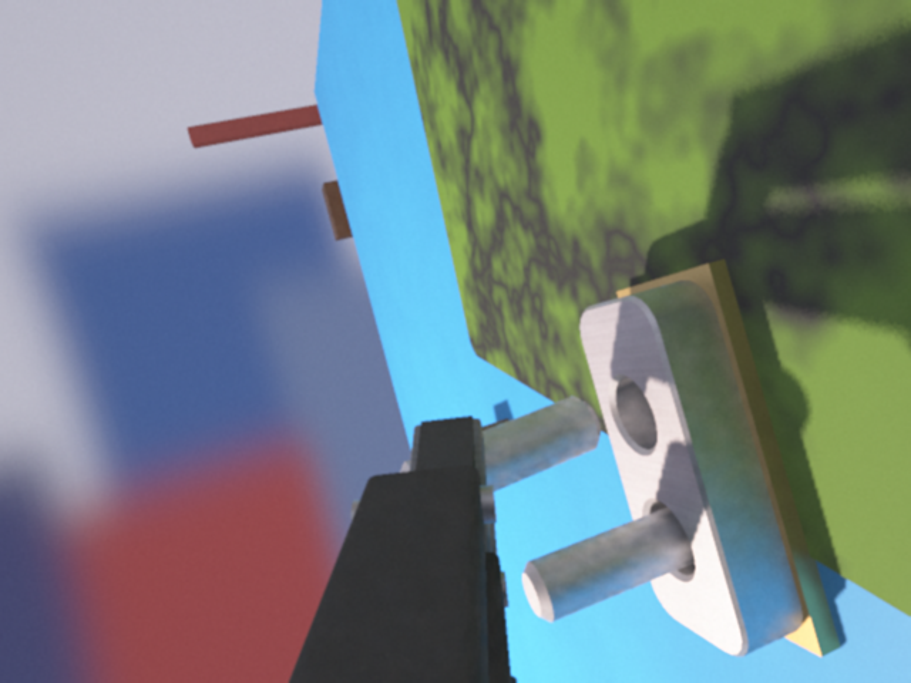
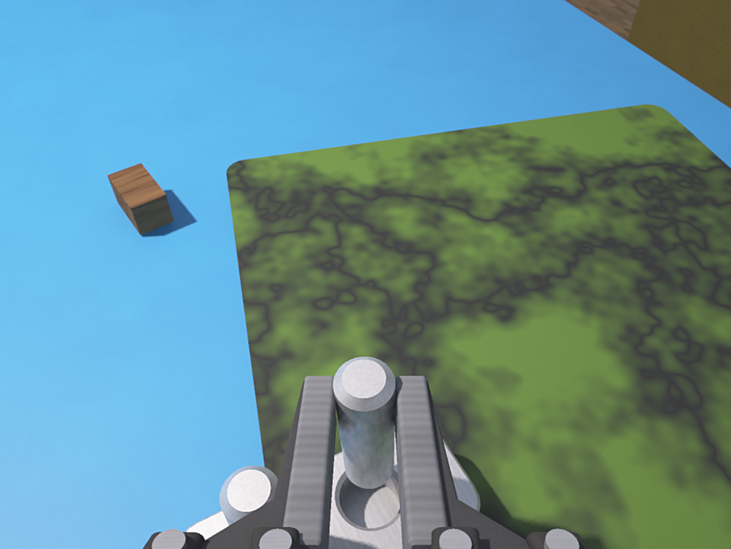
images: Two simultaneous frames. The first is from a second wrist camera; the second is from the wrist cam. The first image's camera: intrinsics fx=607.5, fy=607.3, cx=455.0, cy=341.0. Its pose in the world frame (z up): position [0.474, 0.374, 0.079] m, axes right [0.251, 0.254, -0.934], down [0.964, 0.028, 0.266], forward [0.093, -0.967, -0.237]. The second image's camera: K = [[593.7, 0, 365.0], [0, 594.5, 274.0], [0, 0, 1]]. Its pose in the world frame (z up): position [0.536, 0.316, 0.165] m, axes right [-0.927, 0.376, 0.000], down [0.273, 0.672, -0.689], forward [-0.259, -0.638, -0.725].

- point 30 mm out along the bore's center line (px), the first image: (503, 458)
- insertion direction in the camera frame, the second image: [0.00, 0.69, 0.72]
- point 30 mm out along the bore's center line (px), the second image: (371, 436)
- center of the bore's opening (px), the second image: (370, 494)
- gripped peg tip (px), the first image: (589, 420)
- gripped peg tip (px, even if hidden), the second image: (369, 467)
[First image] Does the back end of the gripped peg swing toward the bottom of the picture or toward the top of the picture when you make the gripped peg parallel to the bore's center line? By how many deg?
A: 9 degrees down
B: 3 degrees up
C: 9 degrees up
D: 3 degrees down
B
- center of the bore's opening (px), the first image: (631, 415)
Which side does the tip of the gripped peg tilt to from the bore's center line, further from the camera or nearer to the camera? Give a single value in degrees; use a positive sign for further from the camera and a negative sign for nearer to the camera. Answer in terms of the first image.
1
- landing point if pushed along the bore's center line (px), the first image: (622, 408)
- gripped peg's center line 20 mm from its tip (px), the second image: (367, 430)
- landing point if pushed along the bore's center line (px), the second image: (369, 481)
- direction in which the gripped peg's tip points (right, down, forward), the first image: [0.91, -0.31, 0.27]
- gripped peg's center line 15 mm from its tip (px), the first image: (528, 444)
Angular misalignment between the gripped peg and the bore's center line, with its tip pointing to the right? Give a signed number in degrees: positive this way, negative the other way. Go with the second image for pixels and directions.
2
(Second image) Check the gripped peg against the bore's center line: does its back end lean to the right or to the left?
left
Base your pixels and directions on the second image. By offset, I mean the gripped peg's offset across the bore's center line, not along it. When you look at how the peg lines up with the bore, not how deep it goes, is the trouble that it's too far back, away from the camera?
Yes
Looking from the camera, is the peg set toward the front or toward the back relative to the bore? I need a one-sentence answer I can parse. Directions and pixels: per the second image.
It is set toward the back.
